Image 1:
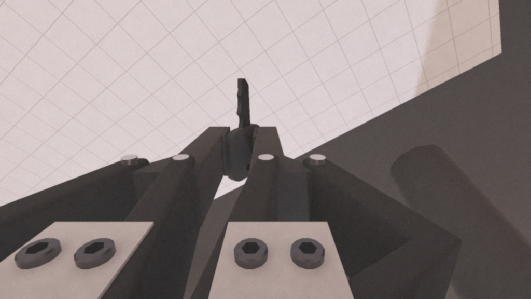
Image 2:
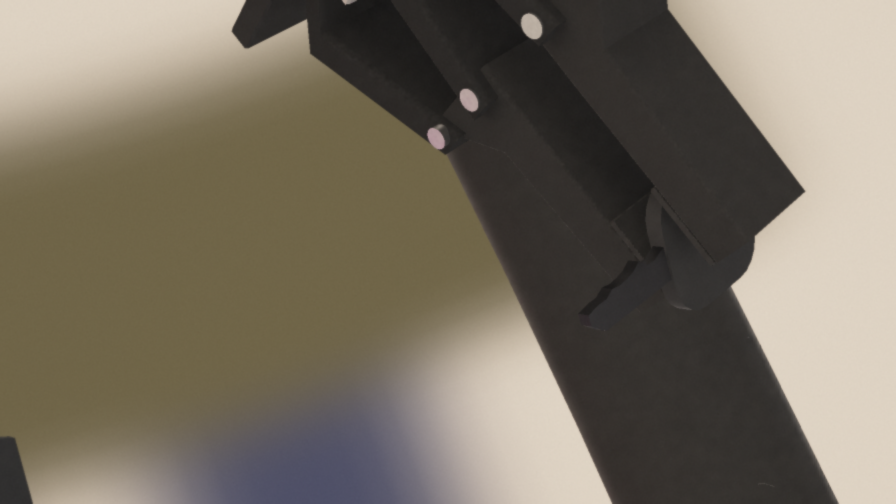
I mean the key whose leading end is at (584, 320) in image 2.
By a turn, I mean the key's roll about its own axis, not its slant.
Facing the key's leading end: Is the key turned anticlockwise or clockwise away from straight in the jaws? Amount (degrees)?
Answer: Clockwise, 32 degrees

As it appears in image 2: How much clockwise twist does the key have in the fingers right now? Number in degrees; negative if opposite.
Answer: +32
